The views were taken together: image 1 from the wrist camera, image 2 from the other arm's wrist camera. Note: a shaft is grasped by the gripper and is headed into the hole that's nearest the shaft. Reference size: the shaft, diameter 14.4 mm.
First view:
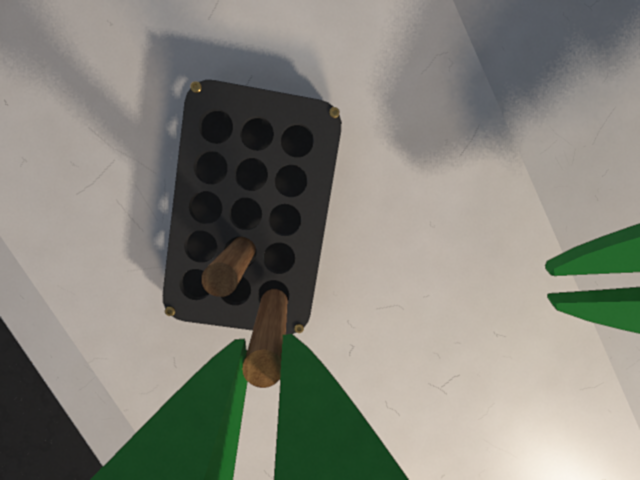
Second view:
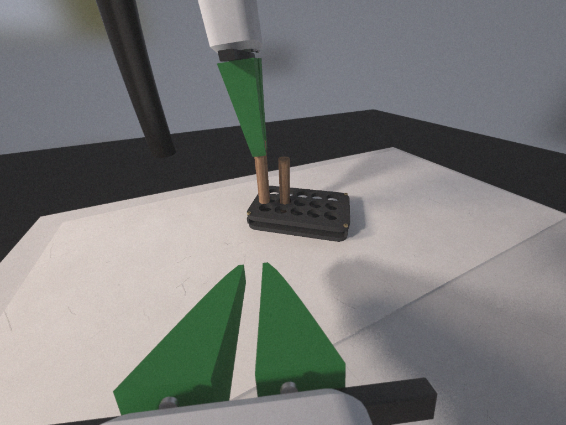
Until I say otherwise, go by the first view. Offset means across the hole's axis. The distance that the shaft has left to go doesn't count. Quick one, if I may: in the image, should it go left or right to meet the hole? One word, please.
left
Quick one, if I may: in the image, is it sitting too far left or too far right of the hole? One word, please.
right
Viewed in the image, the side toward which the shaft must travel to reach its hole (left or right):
Left
